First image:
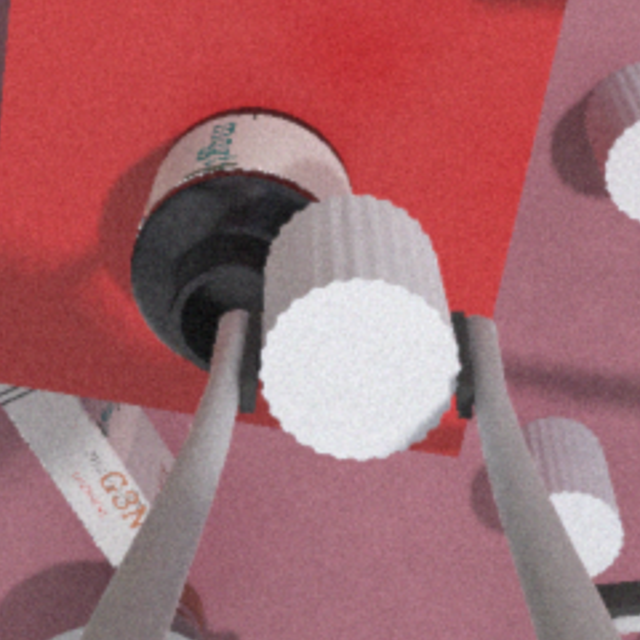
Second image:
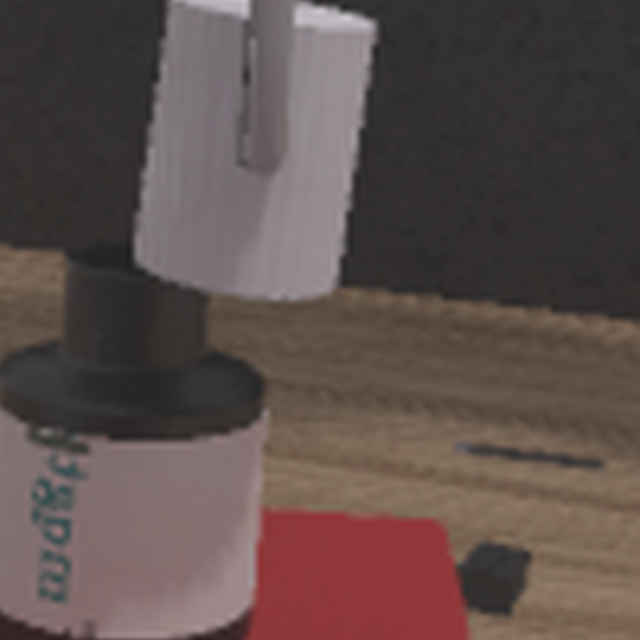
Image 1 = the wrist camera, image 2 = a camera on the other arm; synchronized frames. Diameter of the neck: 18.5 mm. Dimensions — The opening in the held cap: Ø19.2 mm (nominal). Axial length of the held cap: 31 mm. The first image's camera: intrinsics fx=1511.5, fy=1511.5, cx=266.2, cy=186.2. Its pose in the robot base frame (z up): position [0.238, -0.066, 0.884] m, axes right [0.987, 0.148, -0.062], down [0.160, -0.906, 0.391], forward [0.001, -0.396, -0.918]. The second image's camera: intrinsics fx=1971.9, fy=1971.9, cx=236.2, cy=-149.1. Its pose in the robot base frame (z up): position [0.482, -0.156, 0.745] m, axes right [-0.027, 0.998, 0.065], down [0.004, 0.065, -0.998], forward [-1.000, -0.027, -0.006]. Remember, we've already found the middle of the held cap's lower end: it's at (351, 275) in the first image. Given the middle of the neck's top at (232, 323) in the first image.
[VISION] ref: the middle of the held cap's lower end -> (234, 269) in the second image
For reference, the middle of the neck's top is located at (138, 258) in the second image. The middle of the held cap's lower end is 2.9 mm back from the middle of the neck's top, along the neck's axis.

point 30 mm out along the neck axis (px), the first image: (212, 436)
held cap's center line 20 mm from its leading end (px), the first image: (356, 334)
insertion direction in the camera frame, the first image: [0.06, -0.39, 0.92]
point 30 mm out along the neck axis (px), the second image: (154, 19)
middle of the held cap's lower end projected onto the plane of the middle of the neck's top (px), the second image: (232, 293)
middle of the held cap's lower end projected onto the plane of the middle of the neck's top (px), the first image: (351, 265)

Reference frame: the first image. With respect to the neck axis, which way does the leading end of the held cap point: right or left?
left

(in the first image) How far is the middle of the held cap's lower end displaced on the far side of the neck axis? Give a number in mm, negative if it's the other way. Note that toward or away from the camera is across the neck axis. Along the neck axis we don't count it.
-11.2

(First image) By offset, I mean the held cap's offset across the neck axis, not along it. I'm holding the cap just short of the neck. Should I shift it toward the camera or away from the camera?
I should shift it away from the camera.

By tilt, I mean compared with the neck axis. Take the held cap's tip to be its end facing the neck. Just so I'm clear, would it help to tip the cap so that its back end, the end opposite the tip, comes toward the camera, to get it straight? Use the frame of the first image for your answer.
No

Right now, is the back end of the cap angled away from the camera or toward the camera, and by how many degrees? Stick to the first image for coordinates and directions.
Toward the camera, 5 degrees

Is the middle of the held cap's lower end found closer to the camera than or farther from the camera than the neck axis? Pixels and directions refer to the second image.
closer

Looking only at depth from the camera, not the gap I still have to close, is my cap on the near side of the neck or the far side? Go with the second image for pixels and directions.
It's on the near side.
